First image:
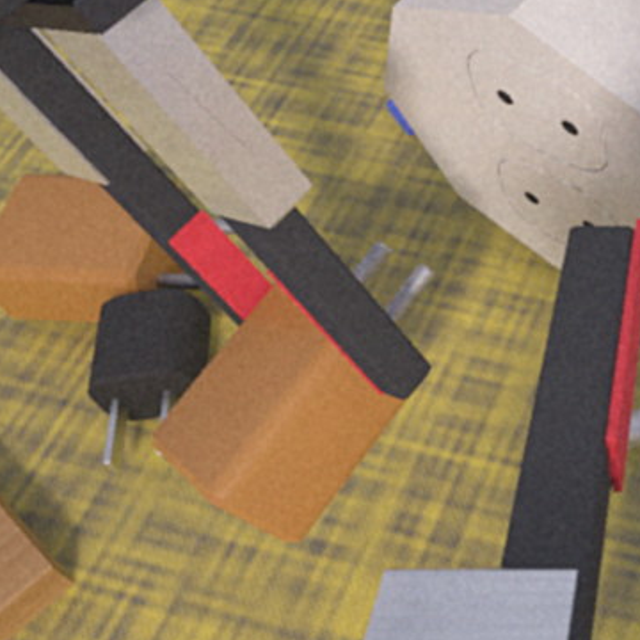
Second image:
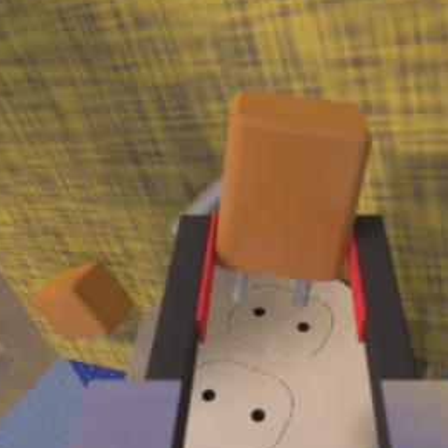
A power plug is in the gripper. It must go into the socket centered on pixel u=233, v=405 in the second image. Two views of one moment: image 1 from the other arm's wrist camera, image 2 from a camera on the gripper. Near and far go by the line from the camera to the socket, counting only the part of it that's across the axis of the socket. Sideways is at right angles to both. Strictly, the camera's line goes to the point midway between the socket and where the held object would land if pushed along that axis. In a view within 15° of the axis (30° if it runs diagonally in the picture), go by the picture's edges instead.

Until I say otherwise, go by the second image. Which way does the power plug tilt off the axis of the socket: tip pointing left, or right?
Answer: Left
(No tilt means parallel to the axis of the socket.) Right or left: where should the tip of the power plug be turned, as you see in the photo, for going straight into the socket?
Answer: right
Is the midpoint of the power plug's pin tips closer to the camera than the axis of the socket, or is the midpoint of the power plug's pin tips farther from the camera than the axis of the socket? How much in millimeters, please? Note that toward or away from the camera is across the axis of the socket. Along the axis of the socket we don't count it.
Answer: 7.3 mm farther
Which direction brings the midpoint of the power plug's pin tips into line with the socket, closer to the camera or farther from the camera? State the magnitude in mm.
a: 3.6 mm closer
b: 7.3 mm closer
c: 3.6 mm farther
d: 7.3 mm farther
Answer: b
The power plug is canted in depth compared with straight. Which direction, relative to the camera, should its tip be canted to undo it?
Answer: Away from the camera
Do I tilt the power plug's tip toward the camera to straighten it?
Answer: No.
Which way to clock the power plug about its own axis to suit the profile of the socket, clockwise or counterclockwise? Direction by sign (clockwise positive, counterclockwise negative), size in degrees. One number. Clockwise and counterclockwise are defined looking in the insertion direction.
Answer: 24
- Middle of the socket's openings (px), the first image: [537, 112]
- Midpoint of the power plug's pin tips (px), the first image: [405, 257]
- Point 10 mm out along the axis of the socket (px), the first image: [511, 140]
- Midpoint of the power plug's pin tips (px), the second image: [269, 302]
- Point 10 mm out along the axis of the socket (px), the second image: [231, 387]
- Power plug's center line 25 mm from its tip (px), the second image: [280, 232]
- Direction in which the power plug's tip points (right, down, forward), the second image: [-0.14, 0.88, 0.44]
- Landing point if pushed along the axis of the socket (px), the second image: [271, 383]
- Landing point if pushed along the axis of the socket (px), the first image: [517, 133]
